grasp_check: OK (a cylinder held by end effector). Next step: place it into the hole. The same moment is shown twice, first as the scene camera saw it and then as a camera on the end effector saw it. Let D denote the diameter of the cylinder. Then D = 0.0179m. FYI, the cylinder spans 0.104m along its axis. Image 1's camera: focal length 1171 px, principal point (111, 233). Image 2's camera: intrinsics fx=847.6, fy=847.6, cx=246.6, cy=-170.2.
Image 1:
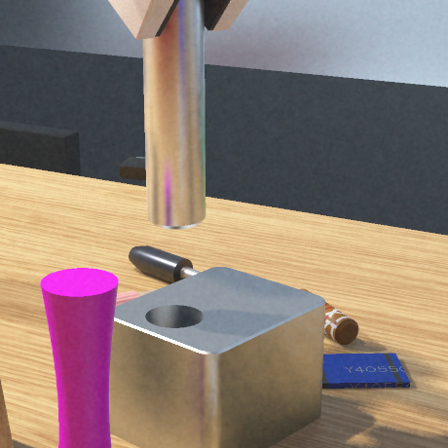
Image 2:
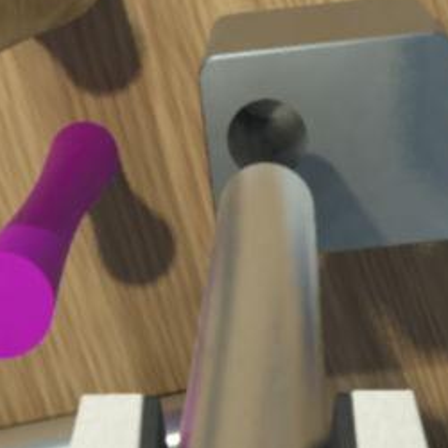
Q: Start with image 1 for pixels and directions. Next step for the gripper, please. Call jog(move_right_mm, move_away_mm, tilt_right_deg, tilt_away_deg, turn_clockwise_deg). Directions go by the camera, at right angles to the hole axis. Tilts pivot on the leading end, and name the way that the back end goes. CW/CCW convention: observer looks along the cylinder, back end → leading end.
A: jog(-0.7, 0.6, 1, 1, 0)
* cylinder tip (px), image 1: (176, 221)
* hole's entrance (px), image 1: (174, 316)
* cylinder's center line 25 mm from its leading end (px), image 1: (175, 141)
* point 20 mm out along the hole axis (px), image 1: (174, 256)
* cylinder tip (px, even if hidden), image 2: (266, 206)
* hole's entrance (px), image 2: (267, 139)
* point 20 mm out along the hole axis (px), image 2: (266, 176)
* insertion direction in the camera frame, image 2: [0.03, -0.01, 1.00]
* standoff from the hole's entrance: 31.7 mm
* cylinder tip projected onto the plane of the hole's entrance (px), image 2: (267, 143)
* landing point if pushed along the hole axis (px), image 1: (176, 317)
